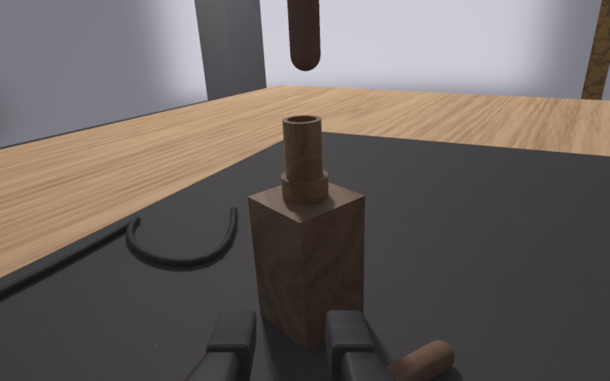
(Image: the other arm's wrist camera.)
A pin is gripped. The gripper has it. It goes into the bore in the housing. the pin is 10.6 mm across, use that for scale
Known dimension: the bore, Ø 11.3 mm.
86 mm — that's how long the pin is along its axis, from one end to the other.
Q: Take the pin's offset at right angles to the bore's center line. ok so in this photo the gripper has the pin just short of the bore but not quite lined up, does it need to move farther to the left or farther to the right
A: farther to the left
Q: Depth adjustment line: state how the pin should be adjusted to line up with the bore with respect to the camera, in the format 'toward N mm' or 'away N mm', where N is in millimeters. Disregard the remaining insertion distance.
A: away 4 mm
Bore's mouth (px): (301,119)
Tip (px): (306,71)
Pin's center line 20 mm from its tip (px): (303,8)
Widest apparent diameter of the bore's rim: 30 px
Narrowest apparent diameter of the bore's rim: 6 px
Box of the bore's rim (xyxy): [286, 115, 316, 122]
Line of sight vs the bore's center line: 78°
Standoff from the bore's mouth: 18 mm
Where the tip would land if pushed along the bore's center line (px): (308,121)
